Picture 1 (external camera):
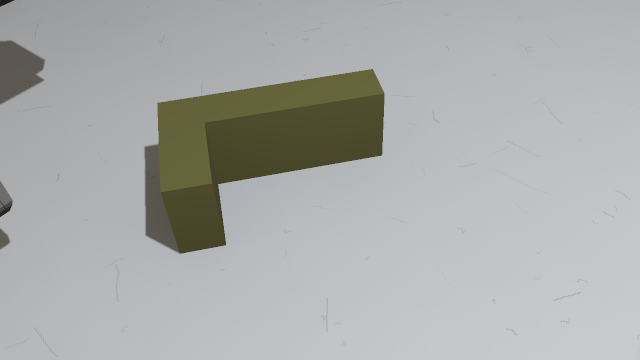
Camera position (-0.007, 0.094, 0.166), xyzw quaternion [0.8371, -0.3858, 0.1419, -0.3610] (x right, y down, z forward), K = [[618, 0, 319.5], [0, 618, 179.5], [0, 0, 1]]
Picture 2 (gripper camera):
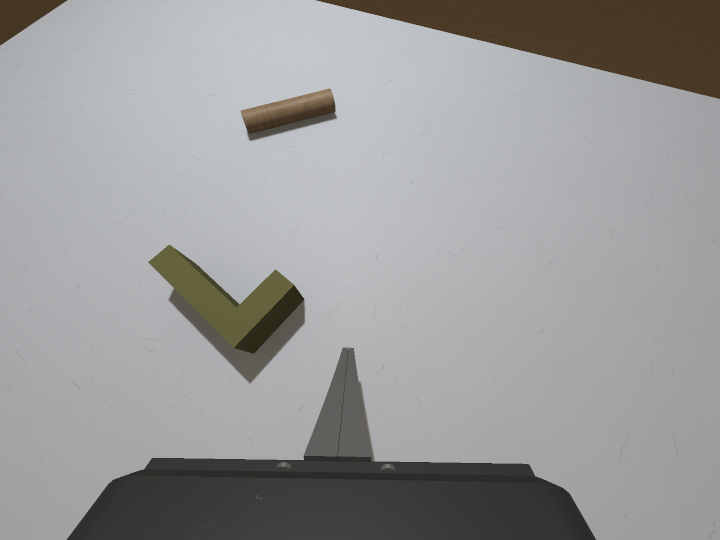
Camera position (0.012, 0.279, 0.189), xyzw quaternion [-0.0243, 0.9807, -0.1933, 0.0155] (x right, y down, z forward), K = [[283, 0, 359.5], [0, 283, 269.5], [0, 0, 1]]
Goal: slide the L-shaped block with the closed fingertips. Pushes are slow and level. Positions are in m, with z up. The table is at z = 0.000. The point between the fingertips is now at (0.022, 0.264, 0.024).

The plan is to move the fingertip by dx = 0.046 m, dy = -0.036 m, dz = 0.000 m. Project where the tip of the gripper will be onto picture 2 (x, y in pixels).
(278, 291)

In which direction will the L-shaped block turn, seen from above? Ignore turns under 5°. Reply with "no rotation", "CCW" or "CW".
CCW
